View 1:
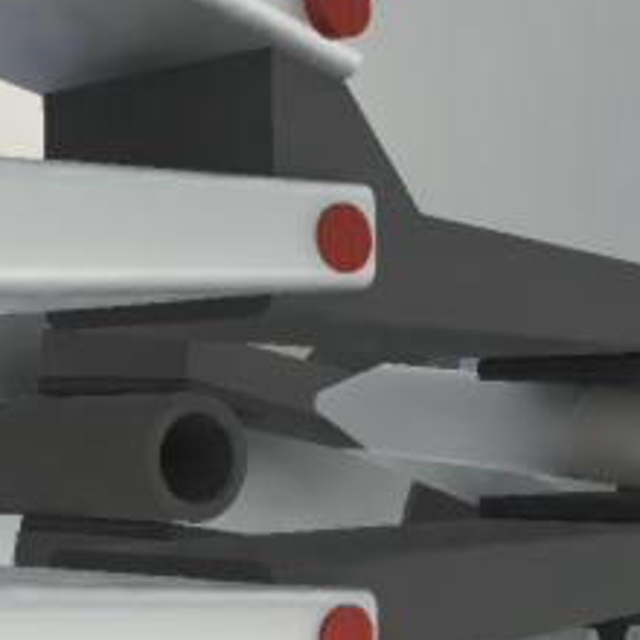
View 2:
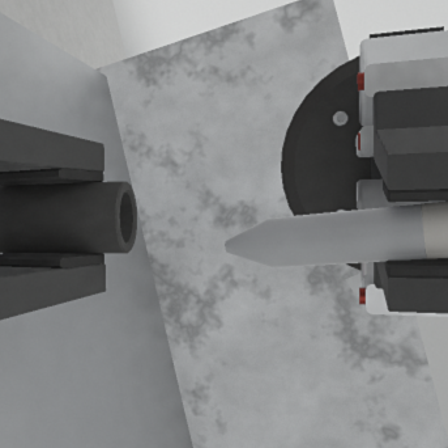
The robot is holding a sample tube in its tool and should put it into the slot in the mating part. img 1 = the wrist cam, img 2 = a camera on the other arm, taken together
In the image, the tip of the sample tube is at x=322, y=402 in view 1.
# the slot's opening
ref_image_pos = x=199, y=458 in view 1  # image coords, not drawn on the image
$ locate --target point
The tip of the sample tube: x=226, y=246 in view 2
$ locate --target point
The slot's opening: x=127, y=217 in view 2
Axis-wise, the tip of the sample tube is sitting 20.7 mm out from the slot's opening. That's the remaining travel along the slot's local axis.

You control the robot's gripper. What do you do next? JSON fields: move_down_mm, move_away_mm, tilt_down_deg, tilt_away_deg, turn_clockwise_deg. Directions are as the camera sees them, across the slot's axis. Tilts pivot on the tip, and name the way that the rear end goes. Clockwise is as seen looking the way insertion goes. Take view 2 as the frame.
{"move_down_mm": -6.3, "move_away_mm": -1.0, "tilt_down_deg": 5, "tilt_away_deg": 6, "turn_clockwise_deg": 0}
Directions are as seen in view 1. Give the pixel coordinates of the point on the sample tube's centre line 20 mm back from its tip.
x=467, y=418
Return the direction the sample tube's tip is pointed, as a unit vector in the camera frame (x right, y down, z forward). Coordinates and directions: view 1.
[-0.87, -0.10, 0.49]
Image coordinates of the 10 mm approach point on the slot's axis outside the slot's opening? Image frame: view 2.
x=173, y=216
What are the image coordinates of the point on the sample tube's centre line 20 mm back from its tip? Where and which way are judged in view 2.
x=330, y=238
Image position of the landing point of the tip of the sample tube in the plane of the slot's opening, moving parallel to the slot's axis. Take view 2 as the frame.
x=129, y=246
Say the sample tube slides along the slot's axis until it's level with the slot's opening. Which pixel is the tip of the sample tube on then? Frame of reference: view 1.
x=200, y=405
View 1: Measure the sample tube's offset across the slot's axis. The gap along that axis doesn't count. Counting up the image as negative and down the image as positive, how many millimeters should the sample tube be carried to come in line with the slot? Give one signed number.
+6.4 mm
